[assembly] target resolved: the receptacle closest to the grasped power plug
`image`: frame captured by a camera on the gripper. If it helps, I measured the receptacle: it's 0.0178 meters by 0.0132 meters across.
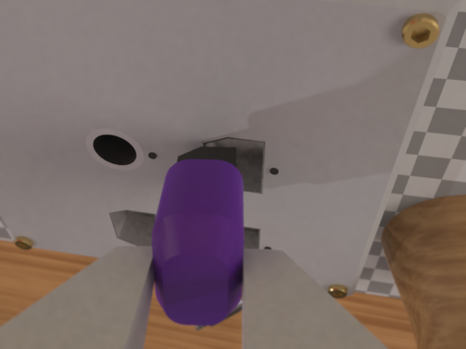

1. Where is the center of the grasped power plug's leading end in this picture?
(207, 179)
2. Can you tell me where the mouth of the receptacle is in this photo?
(234, 165)
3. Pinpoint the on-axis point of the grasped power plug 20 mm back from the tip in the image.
(201, 233)
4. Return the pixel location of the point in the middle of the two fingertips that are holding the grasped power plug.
(199, 254)
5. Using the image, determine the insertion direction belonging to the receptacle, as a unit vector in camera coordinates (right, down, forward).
[0.17, -0.75, 0.64]
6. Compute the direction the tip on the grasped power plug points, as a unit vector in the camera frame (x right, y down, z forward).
[0.01, -0.51, 0.86]
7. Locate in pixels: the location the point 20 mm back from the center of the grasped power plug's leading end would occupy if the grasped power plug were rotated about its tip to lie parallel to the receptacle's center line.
(186, 254)
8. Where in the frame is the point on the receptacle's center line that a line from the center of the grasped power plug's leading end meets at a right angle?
(230, 182)
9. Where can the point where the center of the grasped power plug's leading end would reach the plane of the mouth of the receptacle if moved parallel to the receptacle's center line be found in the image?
(211, 163)
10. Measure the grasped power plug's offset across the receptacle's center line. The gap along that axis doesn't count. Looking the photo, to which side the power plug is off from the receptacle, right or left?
Left
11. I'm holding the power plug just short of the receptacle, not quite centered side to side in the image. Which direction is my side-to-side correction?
Rightward.
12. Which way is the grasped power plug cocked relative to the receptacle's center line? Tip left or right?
left
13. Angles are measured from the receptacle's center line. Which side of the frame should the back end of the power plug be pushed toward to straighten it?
Left
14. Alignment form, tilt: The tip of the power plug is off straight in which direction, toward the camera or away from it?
The tip is off straight by 21° away from the camera.
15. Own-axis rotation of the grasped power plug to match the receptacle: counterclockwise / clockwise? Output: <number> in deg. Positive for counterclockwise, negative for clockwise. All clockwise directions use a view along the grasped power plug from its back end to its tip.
0
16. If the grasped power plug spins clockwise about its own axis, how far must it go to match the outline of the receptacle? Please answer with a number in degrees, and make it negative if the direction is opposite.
0
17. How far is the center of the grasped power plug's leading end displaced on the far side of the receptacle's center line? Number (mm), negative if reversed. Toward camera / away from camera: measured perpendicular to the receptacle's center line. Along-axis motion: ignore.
1
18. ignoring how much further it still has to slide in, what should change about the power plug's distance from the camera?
make it closer
